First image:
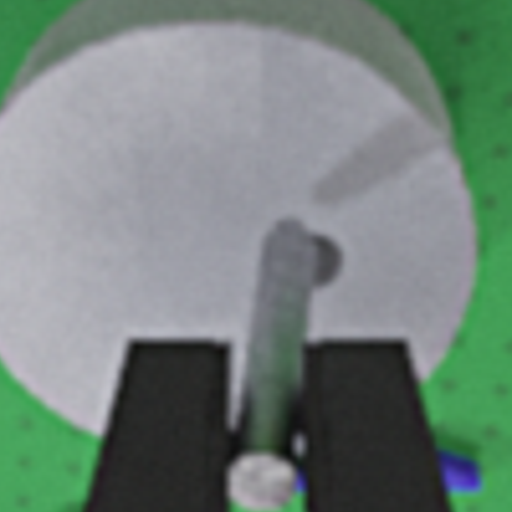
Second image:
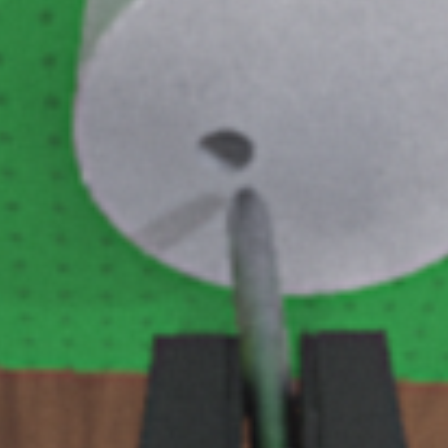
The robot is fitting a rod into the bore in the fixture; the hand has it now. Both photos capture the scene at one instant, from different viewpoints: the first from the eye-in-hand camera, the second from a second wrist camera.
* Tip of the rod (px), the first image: (289, 231)
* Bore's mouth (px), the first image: (311, 261)
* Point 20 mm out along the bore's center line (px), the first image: (313, 346)
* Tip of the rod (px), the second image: (246, 197)
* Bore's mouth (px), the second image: (225, 152)
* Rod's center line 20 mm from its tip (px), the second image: (257, 295)
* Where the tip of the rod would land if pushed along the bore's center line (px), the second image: (245, 182)
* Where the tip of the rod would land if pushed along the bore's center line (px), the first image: (290, 219)
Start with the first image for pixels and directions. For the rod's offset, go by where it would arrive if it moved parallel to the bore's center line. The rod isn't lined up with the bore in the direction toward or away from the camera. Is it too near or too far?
Too near
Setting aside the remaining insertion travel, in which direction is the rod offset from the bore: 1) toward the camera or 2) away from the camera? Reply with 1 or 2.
1
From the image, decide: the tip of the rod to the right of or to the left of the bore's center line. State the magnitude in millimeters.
2.9 mm left
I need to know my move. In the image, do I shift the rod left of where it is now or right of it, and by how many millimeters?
Right of it, 2.9 mm
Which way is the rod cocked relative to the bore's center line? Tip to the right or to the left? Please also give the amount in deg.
3° right
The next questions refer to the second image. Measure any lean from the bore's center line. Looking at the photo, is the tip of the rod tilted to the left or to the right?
To the left.
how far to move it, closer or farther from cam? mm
closer, 6.8 mm
